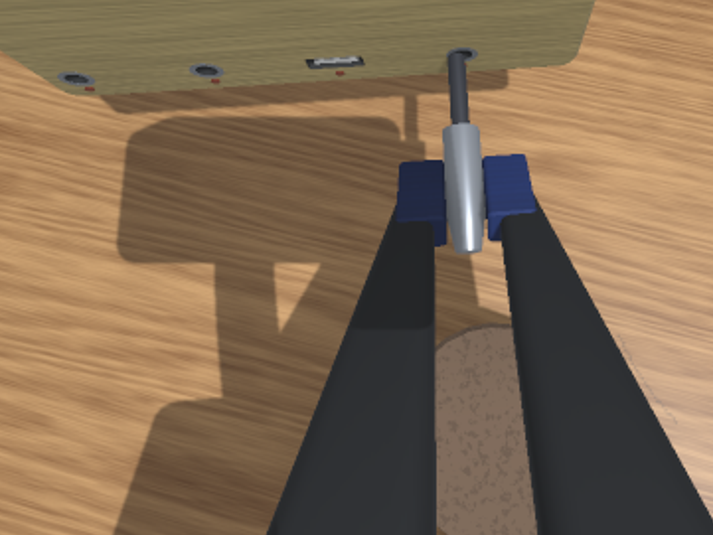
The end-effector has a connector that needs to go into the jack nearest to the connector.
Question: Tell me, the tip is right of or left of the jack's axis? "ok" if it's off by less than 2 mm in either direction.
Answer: ok

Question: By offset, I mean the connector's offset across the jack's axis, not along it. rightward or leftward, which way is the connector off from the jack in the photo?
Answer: leftward
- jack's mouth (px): (462, 54)
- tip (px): (456, 55)
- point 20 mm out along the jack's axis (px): (467, 138)
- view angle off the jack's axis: 63 degrees

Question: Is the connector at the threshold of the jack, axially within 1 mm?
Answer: yes
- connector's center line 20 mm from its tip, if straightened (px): (461, 139)
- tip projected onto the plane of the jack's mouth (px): (455, 54)
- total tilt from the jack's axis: 0 degrees
